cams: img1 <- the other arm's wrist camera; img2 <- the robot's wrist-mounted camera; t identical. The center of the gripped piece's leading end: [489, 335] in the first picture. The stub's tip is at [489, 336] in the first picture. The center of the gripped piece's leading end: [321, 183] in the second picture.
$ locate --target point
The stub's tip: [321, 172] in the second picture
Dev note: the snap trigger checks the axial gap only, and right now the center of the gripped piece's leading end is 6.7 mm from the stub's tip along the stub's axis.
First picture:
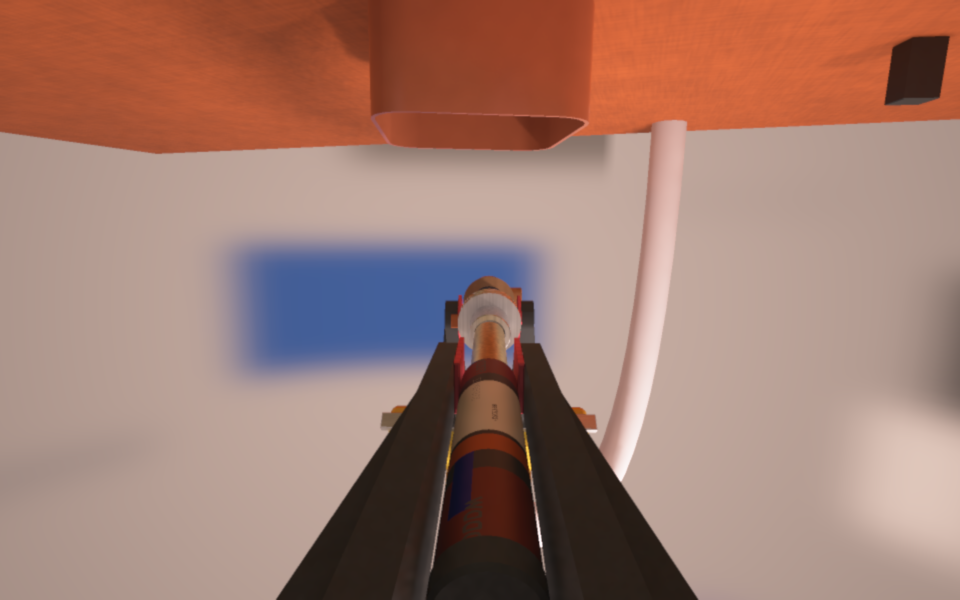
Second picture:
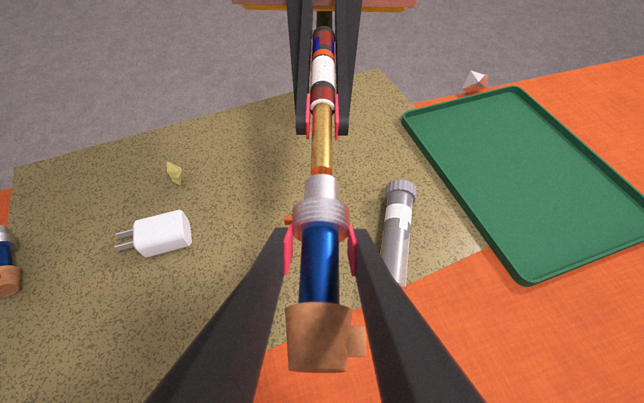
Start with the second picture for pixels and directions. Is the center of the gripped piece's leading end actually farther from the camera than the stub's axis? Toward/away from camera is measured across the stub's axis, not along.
no

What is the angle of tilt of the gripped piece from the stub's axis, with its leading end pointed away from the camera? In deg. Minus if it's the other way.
0

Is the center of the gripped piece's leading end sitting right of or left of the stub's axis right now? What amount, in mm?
0.1 mm right

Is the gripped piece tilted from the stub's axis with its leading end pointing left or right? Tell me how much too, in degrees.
0°

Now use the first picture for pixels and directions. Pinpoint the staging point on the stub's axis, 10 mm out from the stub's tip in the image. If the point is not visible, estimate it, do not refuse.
[489, 327]

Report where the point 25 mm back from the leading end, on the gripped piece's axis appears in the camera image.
[489, 316]

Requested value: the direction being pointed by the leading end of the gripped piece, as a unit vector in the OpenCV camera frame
[-0.01, 0.21, -0.98]

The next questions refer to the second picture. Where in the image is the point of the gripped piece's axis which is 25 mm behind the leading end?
[320, 239]

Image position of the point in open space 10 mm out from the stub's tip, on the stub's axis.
[321, 192]

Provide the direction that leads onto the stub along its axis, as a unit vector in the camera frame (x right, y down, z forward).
[0.01, -0.85, 0.53]

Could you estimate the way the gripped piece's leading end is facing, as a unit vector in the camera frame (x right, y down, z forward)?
[0.02, -0.85, 0.53]

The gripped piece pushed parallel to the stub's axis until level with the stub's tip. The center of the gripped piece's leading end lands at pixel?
[321, 170]

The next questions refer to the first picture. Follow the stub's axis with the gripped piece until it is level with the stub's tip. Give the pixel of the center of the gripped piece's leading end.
[489, 341]

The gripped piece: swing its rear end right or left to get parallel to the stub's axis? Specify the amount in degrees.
0°
